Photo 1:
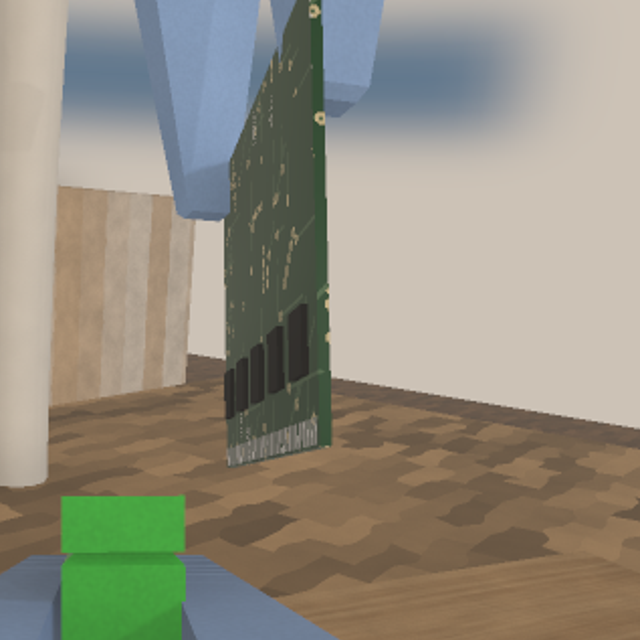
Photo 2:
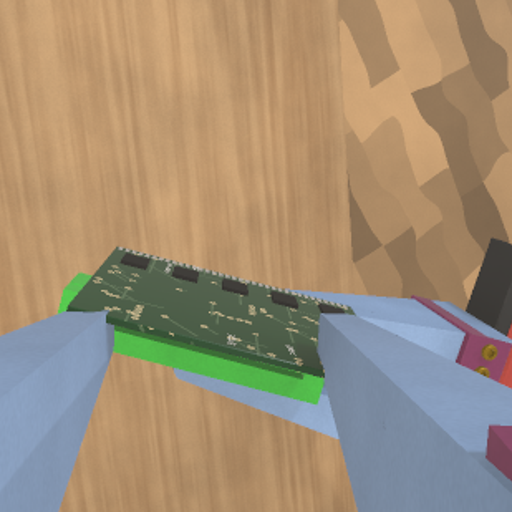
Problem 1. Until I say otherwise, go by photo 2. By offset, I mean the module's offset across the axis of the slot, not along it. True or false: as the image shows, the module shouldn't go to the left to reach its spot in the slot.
False

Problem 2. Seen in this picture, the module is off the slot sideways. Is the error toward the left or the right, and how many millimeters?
Toward the right, 11 mm

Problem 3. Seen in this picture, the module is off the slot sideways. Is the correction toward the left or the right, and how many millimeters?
Toward the left, 11 mm

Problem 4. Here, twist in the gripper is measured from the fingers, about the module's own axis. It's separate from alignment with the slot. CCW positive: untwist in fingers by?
+13°

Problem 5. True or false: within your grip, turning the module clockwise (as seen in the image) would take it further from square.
True

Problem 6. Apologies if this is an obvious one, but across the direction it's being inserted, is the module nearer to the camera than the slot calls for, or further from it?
nearer
